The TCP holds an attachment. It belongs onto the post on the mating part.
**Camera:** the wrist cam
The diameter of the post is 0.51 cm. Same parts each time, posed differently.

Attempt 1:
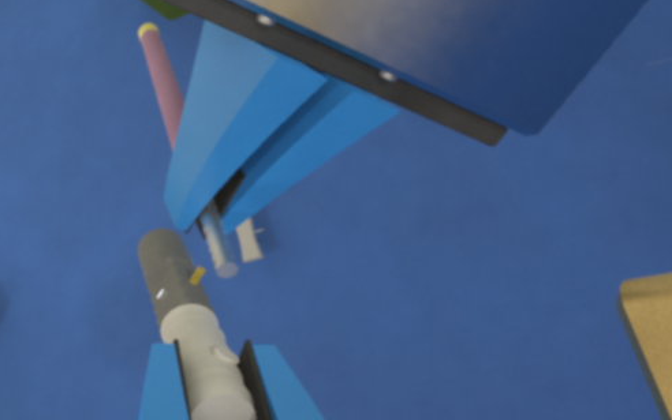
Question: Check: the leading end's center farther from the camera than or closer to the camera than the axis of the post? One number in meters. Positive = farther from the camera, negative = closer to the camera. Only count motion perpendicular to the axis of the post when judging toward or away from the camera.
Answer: -0.0130
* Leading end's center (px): [160, 248]
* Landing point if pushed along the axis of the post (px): [159, 243]
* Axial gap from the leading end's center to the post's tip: 0.0014 m

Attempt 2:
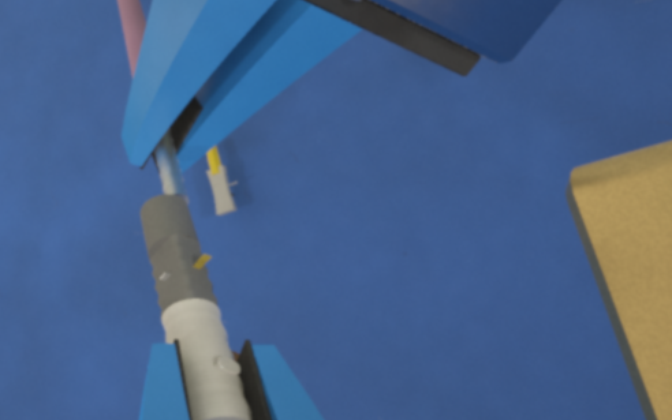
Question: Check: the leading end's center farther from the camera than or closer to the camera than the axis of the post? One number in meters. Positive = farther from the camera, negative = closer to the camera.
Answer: -0.0010
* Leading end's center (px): [164, 210]
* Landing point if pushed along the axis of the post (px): [162, 201]
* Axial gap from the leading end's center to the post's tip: 0.0029 m

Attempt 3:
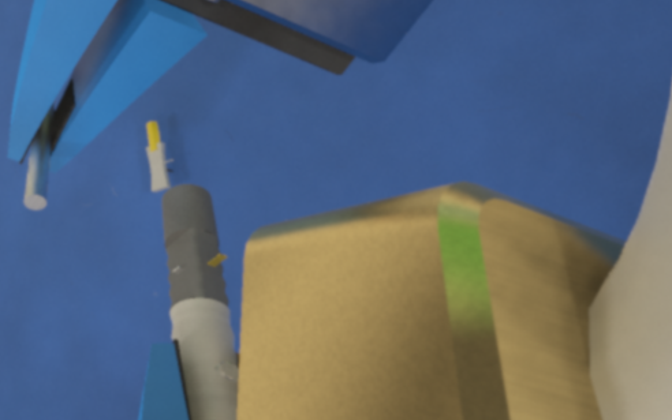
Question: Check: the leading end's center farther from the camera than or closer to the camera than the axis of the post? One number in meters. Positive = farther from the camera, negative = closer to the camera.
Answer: -0.0021
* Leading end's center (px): [186, 199]
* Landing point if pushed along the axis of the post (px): [185, 192]
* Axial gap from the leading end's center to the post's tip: 0.0021 m

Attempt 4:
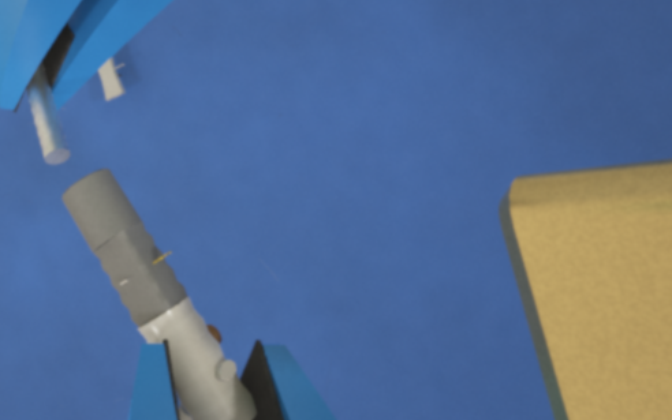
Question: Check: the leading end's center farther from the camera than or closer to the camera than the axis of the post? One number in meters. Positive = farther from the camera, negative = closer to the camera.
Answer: 0.0011
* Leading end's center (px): [85, 183]
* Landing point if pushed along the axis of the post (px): [76, 154]
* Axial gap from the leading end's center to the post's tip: 0.0068 m

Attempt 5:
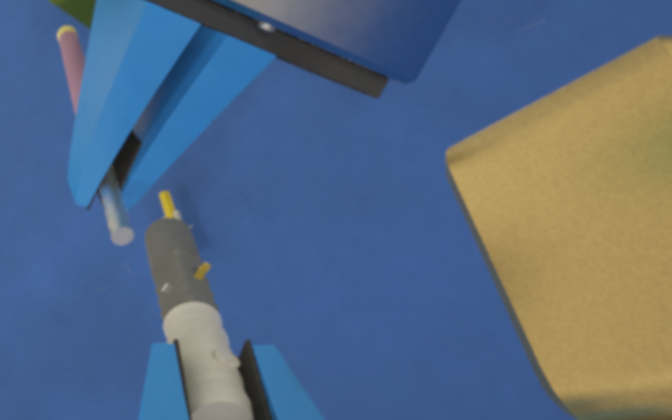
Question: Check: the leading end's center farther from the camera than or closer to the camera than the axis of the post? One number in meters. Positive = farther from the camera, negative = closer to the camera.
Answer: 0.0033
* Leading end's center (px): [167, 236]
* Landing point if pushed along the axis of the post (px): [166, 234]
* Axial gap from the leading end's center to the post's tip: 0.0008 m

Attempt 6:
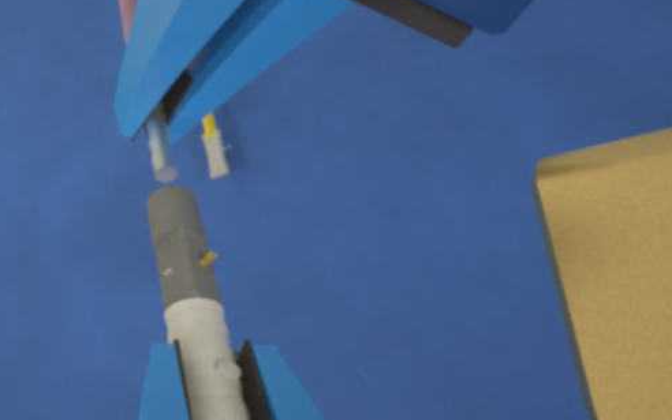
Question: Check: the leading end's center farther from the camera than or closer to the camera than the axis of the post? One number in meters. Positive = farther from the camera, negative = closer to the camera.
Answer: 0.0000
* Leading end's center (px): [171, 201]
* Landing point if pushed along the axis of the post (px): [166, 174]
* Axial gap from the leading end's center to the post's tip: 0.0081 m

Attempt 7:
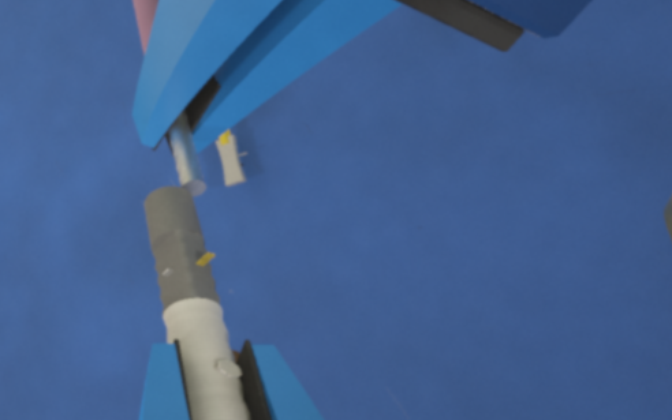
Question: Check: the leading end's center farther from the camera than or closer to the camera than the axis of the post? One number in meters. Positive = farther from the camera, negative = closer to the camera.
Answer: 0.0026
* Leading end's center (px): [168, 201]
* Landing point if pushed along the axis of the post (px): [168, 201]
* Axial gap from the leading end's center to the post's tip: 0.0002 m

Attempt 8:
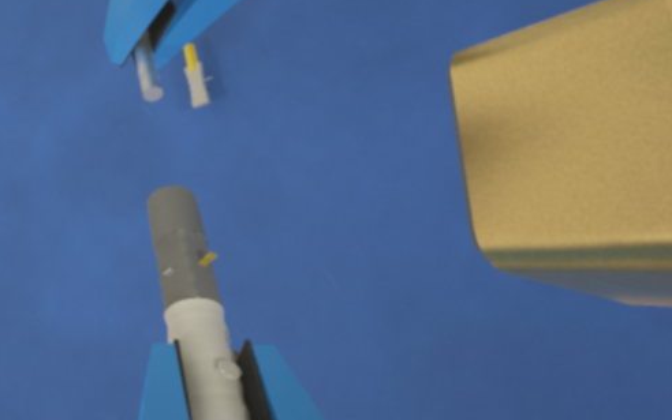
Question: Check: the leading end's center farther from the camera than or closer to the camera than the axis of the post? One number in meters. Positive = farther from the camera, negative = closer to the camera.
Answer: 0.0034
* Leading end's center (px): [171, 201]
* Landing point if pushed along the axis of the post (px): [150, 104]
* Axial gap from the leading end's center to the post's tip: 0.0302 m
